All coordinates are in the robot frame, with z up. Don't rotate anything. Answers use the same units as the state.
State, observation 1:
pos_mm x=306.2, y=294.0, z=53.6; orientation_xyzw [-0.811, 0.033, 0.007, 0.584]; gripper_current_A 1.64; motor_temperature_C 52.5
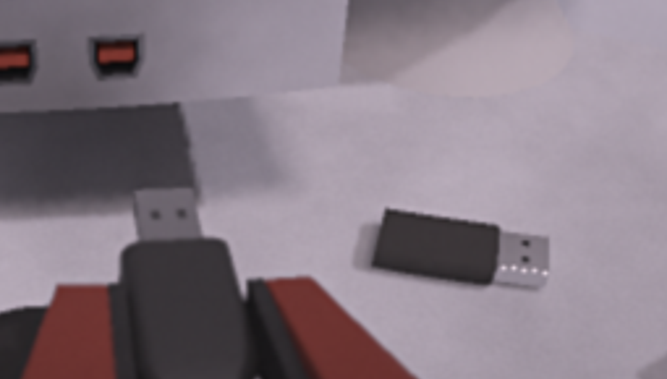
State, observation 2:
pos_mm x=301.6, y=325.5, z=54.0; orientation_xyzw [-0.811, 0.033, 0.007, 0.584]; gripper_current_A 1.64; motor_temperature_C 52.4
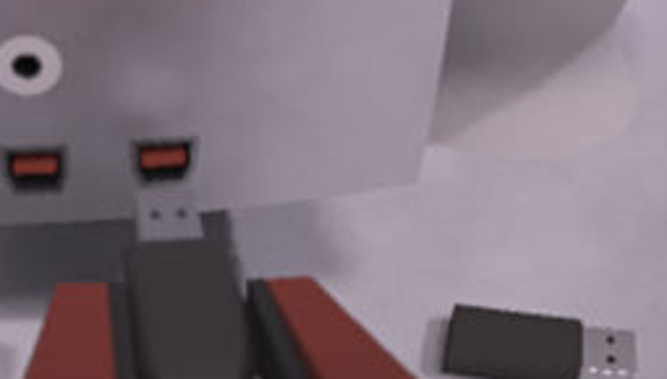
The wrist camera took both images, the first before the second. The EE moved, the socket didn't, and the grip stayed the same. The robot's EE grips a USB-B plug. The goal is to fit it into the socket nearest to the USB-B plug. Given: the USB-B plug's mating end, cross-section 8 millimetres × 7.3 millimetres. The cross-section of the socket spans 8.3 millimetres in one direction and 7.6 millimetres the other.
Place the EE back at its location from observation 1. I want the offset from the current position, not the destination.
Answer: x=4.6, y=-31.5, z=-0.4
